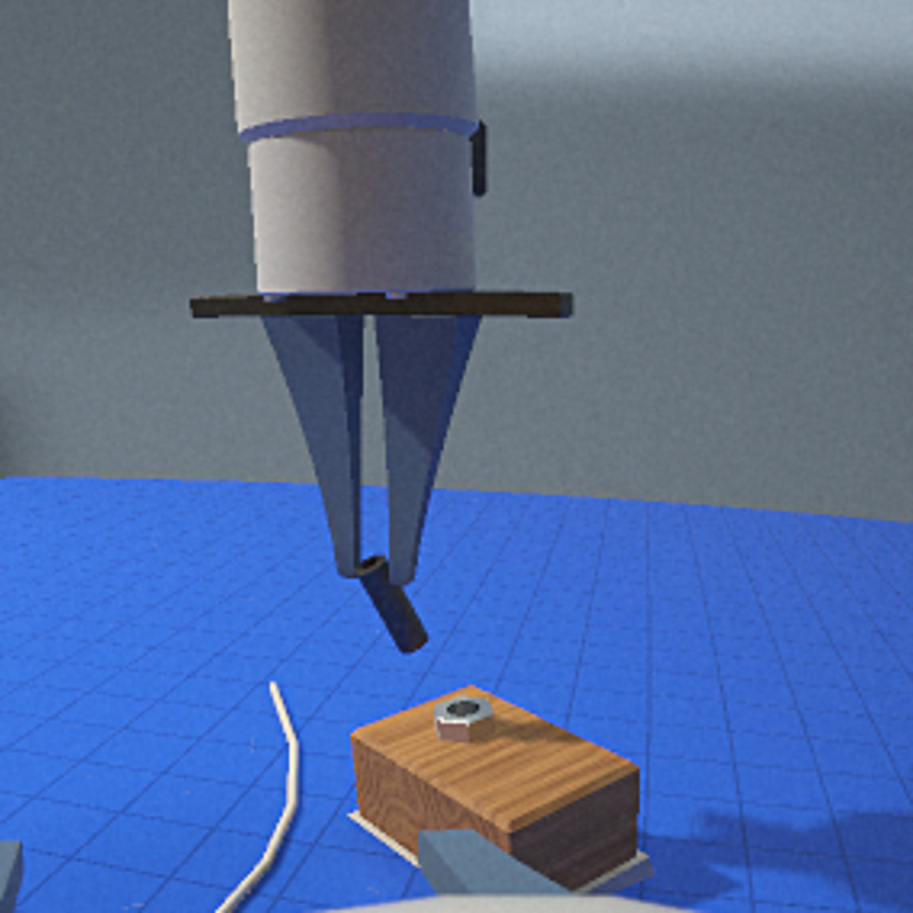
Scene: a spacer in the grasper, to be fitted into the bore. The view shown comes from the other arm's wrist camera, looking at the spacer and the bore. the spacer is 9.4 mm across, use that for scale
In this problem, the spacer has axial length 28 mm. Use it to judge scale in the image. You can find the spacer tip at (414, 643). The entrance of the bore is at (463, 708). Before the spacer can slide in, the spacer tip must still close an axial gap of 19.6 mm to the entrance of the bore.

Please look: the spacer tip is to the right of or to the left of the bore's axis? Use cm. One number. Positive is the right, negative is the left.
-1.24

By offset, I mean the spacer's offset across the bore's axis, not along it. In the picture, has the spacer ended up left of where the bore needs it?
Yes

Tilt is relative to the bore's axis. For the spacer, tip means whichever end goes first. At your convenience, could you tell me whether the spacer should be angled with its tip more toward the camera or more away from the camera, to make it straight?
Toward

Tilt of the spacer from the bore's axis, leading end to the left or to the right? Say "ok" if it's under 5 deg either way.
right

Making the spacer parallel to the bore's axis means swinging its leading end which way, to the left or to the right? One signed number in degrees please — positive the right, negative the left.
-20

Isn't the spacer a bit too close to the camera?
No
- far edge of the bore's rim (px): (462, 701)
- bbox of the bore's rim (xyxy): [446, 701, 480, 716]
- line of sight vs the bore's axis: 64 deg
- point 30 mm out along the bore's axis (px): (455, 608)
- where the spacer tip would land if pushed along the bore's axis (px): (419, 707)
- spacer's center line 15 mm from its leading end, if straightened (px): (409, 592)
